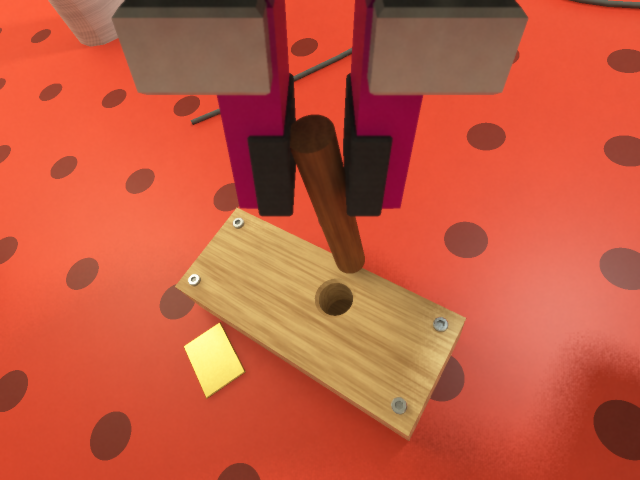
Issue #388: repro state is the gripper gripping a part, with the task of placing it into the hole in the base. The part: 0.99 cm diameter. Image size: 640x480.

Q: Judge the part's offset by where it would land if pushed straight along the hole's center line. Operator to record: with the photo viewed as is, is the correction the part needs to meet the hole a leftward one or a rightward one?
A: Leftward
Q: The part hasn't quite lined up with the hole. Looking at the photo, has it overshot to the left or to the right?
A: It has overshot to the right.
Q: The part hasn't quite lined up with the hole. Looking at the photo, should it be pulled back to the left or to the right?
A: It should be pulled back to the left.
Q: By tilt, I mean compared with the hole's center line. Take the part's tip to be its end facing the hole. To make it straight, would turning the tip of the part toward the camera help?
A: Yes
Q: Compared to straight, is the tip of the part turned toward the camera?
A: No
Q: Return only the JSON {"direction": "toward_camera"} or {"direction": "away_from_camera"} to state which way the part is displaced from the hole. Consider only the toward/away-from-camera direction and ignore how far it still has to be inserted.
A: {"direction": "away_from_camera"}
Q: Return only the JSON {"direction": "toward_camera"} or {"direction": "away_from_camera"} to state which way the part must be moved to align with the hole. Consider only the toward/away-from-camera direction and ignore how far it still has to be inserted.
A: {"direction": "toward_camera"}
